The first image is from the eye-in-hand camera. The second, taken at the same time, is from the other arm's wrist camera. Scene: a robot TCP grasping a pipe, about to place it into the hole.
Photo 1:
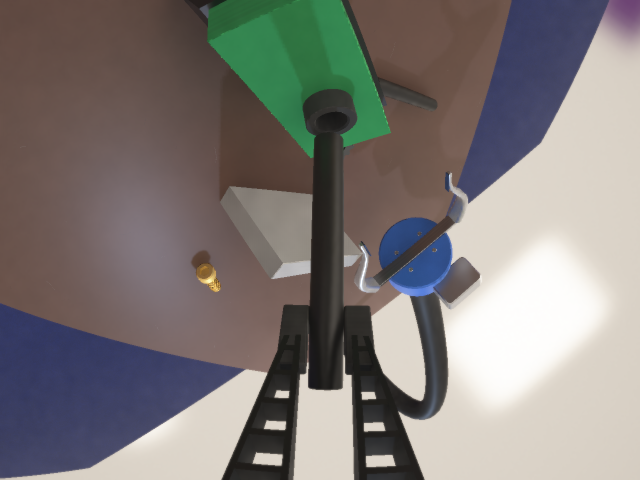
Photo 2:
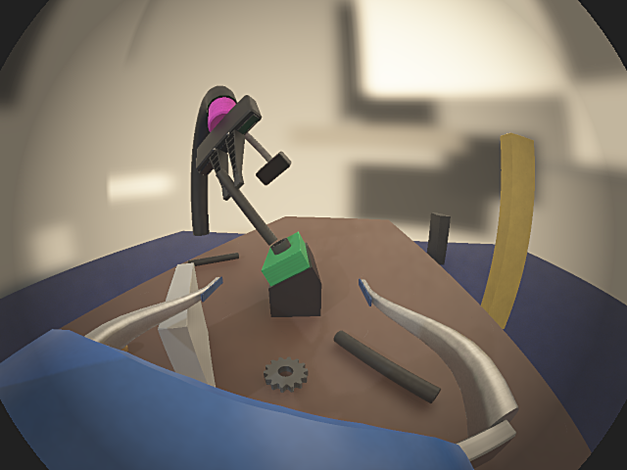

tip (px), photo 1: (328, 140)
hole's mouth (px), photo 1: (331, 122)
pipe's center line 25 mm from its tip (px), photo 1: (328, 186)
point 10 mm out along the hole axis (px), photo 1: (335, 140)
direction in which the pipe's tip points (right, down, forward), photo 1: [0.02, -0.96, 0.30]
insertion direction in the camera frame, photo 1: [-0.16, -0.94, 0.30]
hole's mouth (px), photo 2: (278, 242)
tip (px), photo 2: (273, 242)
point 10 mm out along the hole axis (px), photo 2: (274, 235)
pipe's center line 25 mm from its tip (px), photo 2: (260, 226)
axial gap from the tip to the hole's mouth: 0.0047 m
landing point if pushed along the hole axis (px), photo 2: (275, 245)
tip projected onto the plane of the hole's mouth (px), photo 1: (327, 132)
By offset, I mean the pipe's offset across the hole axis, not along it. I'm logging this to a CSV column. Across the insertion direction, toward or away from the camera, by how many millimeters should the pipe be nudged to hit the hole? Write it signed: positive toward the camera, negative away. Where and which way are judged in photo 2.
-5.3
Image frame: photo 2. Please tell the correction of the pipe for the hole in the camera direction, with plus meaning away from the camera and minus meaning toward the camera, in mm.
+5.3 mm
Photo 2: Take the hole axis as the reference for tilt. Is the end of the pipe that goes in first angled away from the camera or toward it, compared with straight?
toward
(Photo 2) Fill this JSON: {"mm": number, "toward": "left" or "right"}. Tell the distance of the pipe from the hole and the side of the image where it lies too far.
{"mm": 5.7, "toward": "left"}
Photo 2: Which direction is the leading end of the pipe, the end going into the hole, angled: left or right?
right
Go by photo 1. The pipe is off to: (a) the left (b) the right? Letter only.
a
